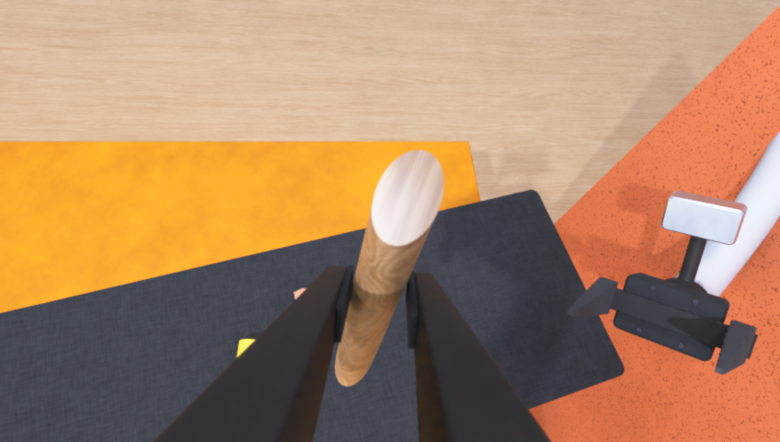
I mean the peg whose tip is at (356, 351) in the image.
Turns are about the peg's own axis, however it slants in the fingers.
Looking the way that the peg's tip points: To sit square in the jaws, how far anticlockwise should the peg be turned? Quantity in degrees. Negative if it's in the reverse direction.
14.7
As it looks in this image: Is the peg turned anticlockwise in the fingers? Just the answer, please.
no
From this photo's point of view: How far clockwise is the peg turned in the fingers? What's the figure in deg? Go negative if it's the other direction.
14.7
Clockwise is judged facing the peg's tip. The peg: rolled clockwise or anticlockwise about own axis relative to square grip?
anticlockwise
